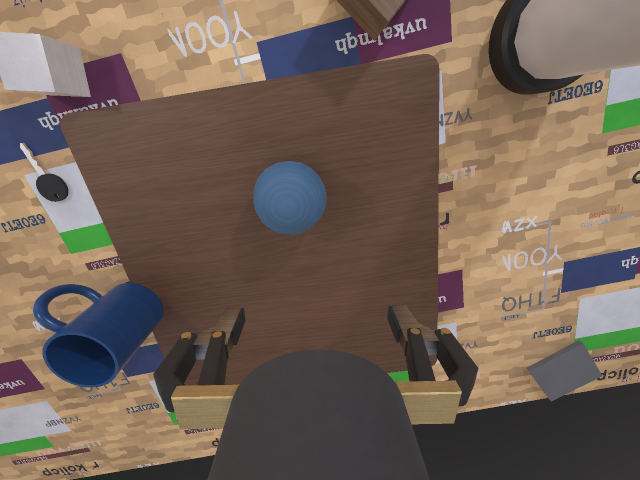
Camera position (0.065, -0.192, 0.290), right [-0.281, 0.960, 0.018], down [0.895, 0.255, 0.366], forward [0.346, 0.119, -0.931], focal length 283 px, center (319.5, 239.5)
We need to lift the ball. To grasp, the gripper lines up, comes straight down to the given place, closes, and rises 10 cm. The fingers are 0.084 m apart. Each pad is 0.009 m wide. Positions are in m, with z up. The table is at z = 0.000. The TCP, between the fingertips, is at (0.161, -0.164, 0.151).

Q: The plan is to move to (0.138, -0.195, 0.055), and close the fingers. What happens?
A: It slips out of the fingers as they lift.
